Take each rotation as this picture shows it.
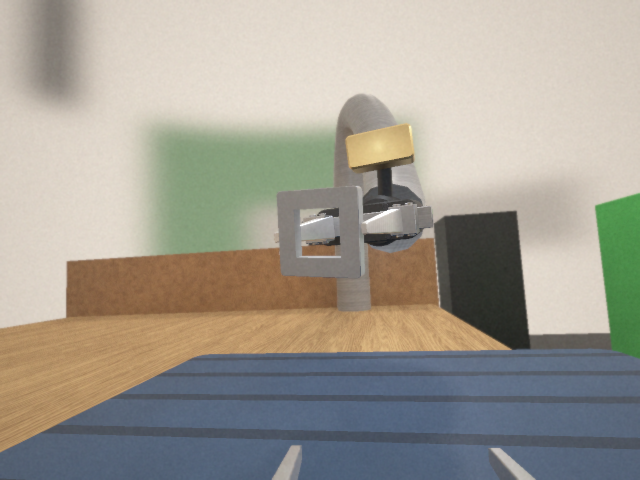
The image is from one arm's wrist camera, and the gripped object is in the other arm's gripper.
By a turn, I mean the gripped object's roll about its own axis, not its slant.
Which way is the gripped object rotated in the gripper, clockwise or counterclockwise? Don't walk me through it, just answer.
Clockwise
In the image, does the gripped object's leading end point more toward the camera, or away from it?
Toward
